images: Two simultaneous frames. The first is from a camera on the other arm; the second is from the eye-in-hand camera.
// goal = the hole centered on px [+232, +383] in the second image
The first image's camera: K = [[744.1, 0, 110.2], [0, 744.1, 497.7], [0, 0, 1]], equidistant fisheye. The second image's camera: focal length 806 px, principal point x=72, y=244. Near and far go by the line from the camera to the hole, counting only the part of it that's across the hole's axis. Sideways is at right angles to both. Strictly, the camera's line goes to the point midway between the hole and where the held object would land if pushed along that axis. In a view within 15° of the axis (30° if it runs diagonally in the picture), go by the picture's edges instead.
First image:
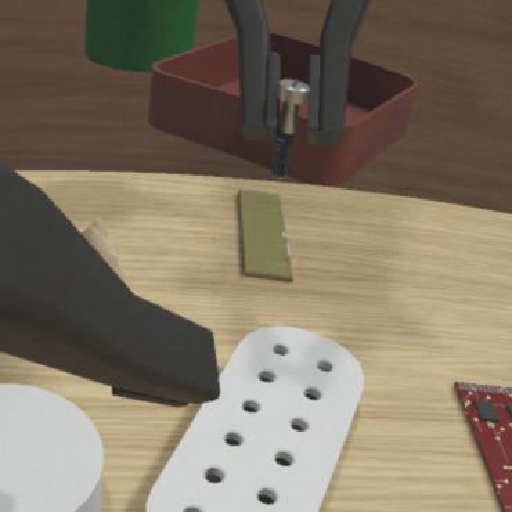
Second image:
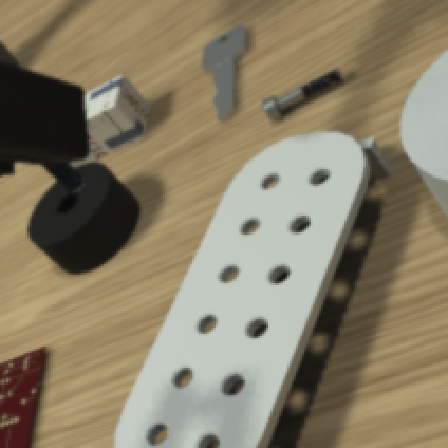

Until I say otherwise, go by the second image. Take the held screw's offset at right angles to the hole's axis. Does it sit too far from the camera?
No.
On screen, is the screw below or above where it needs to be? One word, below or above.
above
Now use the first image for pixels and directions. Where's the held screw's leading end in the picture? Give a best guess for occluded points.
x=278, y=174
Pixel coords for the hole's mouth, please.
x=266, y=375
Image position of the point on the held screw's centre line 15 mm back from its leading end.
x=288, y=120
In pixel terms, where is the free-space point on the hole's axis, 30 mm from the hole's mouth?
x=285, y=296
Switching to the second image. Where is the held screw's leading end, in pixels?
x=76, y=185
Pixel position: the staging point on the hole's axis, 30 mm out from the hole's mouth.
x=156, y=311
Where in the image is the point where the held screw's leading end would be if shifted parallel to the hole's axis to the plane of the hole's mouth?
x=267, y=376
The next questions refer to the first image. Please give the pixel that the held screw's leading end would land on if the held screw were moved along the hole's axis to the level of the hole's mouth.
x=238, y=371
